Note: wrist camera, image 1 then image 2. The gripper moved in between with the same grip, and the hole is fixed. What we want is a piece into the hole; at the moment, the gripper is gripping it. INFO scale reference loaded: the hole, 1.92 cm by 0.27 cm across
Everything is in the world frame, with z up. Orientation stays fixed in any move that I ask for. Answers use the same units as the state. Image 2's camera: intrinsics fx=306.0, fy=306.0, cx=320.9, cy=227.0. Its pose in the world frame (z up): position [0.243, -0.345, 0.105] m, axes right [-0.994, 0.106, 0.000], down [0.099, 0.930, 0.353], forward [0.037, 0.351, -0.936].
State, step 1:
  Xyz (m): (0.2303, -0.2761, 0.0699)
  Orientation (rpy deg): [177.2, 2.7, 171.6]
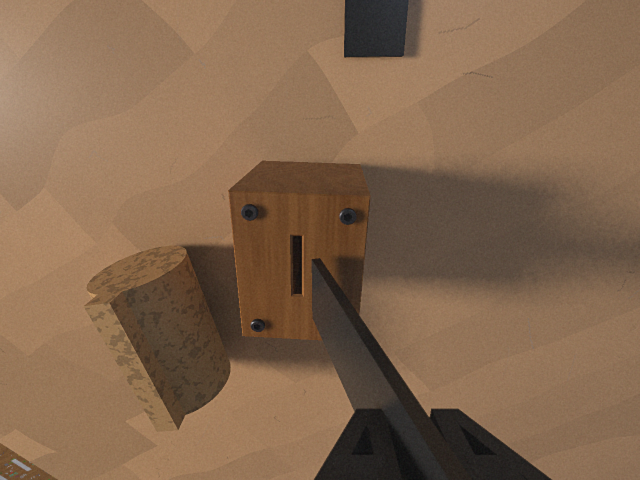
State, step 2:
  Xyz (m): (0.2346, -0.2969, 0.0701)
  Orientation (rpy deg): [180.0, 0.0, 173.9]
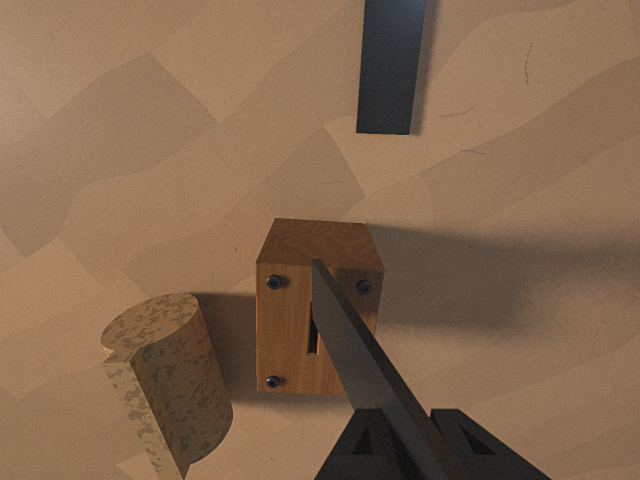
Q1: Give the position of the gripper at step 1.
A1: (0.2303, -0.2761, 0.0699)

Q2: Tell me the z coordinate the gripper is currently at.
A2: 0.0701

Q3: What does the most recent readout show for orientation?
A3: [180.0, 0.0, 173.9]

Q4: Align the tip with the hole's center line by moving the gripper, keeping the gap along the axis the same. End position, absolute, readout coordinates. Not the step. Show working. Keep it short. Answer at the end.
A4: Now at (0.2346, -0.2969, 0.0701)
Move by (0.0023, 0.0159, 0.0000)
x: 0.2346 + 0.0023 = 0.2369
y: -0.2969 + 0.0159 = -0.2810
z: 0.0701 + 0.0000 = 0.0701
Answer: (0.2369, -0.2810, 0.0701)
